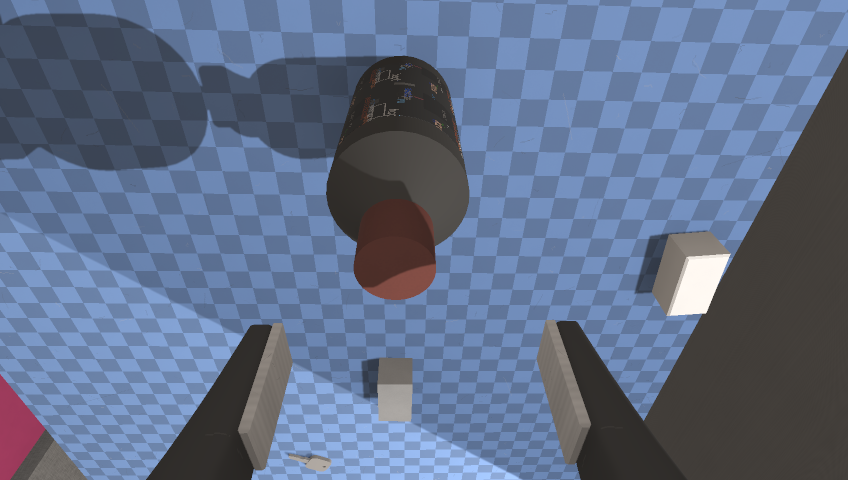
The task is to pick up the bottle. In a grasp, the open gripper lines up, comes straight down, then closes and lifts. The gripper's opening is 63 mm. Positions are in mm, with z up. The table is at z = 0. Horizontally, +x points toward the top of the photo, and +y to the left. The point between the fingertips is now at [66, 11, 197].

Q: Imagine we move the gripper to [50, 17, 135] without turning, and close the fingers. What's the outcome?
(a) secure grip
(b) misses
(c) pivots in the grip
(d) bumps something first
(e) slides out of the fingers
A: a
